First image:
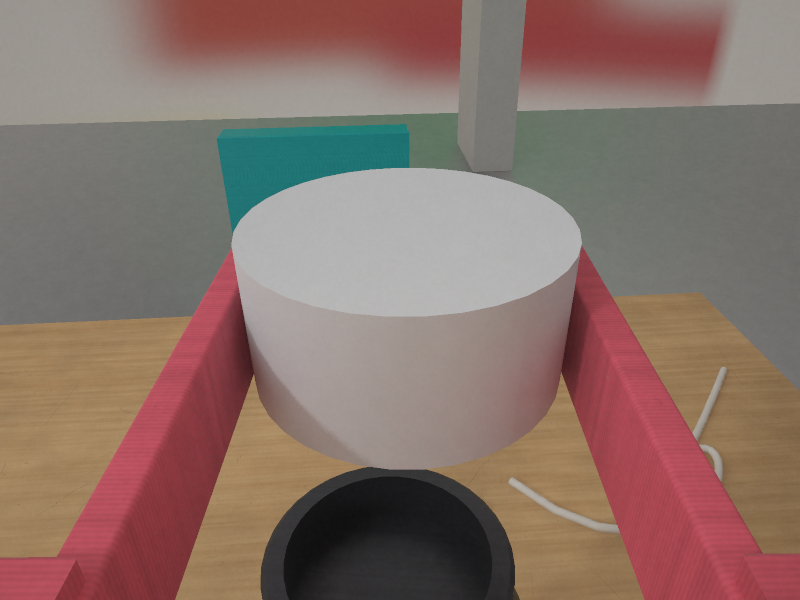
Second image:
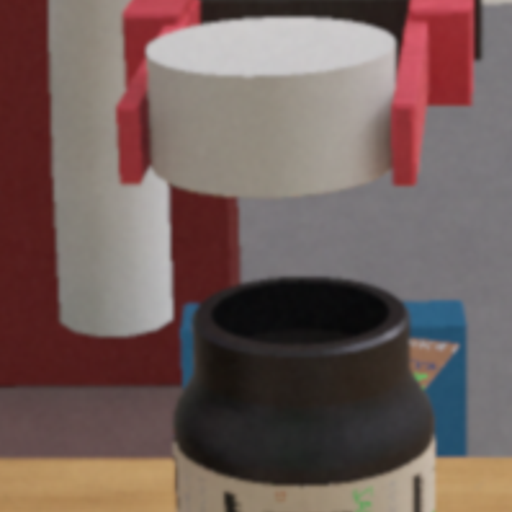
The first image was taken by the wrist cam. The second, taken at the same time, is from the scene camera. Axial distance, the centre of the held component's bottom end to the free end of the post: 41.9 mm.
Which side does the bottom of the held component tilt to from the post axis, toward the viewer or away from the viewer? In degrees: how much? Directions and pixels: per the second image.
toward, 1°
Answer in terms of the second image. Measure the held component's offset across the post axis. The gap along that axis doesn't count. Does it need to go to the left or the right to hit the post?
right
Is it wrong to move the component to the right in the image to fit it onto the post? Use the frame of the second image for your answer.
No
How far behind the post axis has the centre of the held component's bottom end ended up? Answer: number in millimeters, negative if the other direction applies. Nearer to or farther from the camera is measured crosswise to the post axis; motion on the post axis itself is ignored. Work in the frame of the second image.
-11.5
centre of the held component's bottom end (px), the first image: (407, 358)
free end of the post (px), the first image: (388, 554)
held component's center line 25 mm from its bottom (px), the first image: (406, 240)
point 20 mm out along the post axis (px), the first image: (385, 487)
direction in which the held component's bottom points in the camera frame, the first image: [0.01, 0.85, 0.53]
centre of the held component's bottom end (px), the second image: (272, 162)
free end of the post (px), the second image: (299, 311)
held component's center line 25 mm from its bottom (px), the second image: (270, 57)
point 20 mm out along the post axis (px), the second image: (298, 234)
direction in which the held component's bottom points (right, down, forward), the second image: [0.06, 0.95, 0.30]
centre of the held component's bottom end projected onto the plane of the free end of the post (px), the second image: (277, 329)
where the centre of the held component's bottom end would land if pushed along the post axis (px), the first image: (408, 508)
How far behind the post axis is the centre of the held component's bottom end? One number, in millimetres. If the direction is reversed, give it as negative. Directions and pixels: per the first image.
11.9
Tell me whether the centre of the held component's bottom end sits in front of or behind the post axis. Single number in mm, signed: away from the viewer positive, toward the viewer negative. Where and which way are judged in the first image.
11.9
